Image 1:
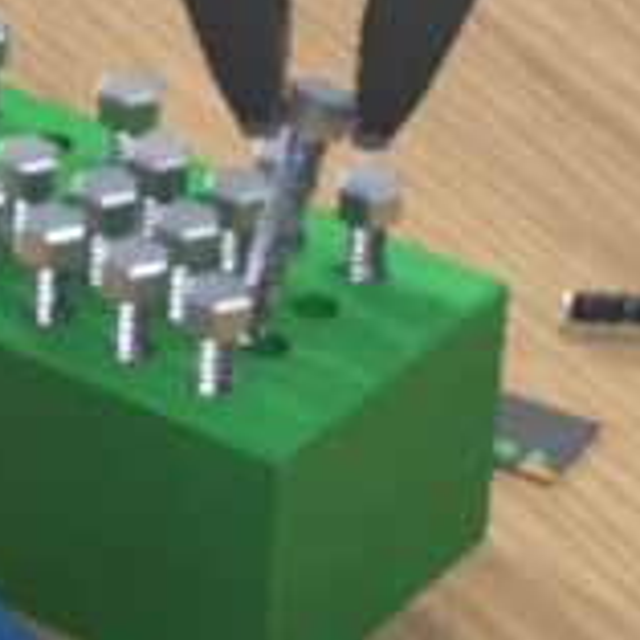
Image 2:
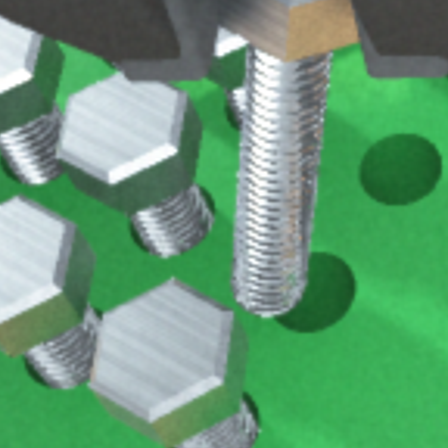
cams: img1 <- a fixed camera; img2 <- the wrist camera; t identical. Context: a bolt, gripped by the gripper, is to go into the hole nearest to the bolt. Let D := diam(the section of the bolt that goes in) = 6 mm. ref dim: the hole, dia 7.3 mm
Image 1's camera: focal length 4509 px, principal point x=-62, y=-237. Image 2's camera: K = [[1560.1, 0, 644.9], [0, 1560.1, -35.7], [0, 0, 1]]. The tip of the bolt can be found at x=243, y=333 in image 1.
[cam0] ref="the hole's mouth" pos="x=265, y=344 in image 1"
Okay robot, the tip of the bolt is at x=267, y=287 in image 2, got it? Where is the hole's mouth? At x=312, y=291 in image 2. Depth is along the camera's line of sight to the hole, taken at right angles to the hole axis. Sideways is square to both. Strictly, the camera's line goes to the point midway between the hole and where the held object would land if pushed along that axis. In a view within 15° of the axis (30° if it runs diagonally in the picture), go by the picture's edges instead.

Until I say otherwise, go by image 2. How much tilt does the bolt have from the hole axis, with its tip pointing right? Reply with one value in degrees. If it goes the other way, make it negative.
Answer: -16
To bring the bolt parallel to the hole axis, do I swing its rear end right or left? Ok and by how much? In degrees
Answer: left, 16°
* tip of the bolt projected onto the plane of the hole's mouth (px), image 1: x=242, y=343
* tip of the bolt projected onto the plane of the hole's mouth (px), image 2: x=272, y=296
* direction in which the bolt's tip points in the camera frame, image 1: [-0.27, 0.91, 0.30]
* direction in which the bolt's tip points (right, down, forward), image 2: [-0.22, 0.71, 0.67]
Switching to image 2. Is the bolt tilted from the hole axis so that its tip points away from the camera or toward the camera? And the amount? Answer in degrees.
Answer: toward, 2°
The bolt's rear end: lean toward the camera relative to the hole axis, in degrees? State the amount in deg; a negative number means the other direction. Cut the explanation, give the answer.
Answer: -2
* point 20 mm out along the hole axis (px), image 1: x=273, y=225
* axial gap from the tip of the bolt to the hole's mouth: 2 mm
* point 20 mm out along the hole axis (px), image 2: x=261, y=170
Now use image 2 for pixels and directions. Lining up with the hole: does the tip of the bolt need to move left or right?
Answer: right
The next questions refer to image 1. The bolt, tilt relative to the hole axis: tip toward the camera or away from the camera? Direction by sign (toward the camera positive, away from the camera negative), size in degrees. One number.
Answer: 8
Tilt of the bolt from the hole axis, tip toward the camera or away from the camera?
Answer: toward
